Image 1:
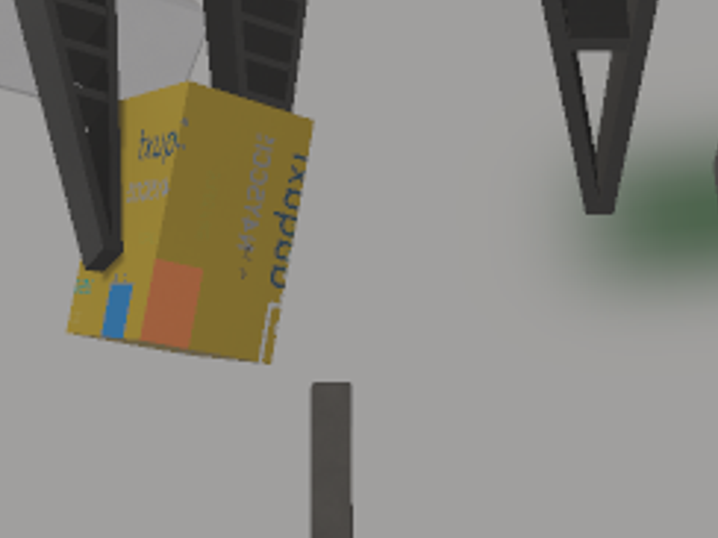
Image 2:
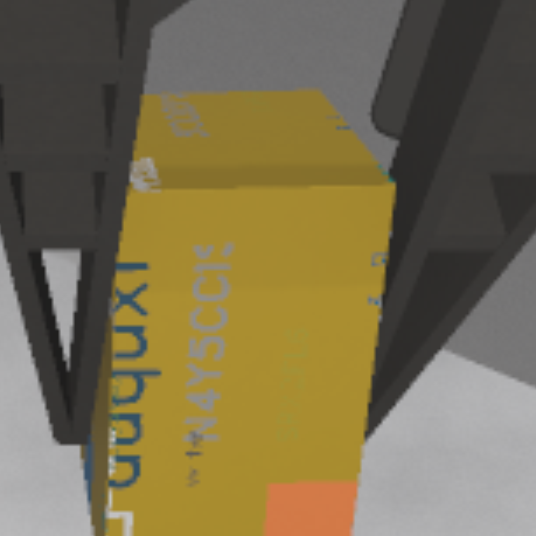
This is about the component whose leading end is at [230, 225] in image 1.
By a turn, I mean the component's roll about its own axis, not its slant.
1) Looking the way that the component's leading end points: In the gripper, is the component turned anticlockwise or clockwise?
Anticlockwise
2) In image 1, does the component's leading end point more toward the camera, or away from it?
Toward
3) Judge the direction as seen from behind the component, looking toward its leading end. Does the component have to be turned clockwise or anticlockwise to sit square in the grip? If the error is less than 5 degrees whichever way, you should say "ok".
ok
